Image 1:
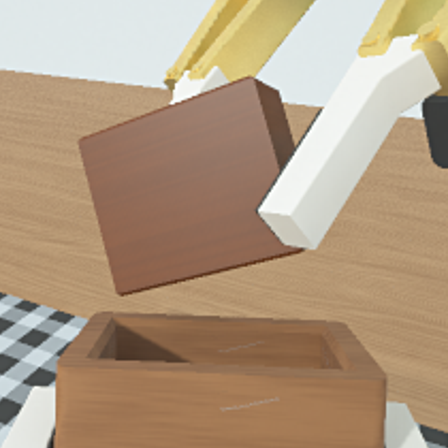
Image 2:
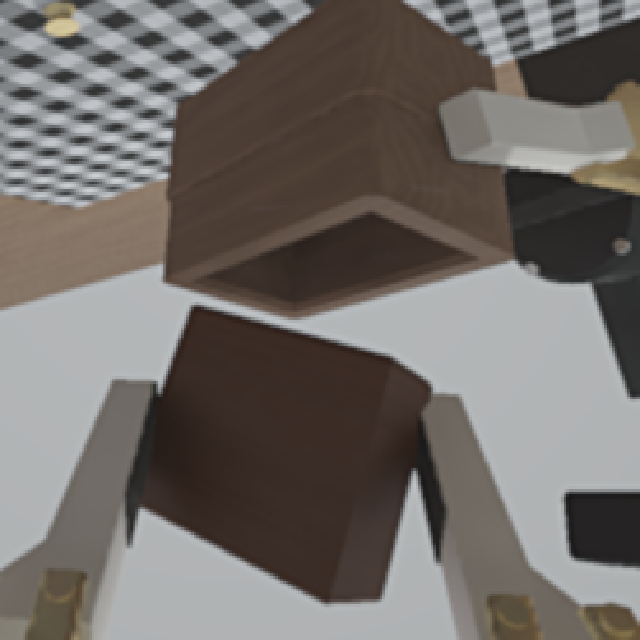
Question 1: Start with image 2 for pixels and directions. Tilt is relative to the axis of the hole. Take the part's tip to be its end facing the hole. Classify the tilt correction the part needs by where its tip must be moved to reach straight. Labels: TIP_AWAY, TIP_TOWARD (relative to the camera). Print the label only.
TIP_AWAY
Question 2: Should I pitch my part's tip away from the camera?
Yes.
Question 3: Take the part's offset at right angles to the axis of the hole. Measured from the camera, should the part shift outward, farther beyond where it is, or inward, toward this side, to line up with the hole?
Outward
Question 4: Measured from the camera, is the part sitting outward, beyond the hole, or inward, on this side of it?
Inward
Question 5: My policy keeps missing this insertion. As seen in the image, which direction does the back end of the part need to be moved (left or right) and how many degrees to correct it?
Right, 17 degrees
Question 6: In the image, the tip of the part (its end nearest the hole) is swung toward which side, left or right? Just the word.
right
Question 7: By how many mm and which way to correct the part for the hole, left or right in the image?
3.7 mm right
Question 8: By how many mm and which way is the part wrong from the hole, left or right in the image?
3.7 mm left
